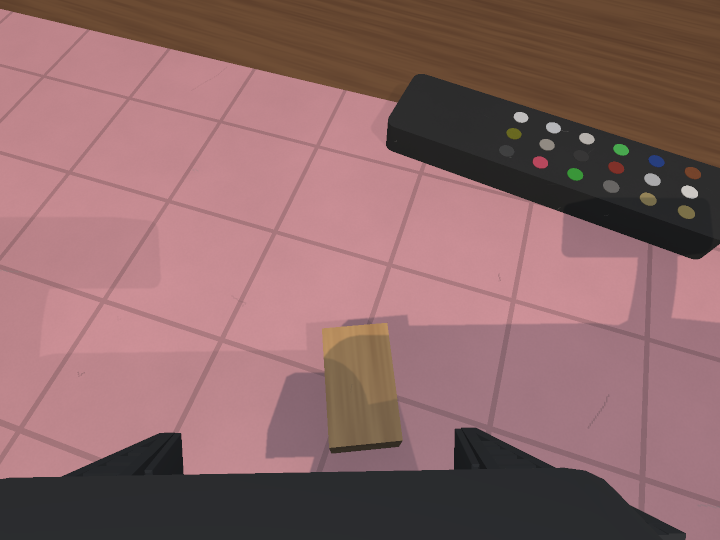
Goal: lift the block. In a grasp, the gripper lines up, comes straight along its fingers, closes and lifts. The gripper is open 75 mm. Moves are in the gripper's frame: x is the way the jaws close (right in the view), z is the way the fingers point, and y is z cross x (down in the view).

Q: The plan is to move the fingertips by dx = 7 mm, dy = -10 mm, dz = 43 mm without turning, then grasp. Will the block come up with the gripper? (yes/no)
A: yes

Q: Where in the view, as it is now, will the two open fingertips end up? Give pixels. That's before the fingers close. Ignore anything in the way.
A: (244, 372) and (448, 369)

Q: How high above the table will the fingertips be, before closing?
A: 12 mm
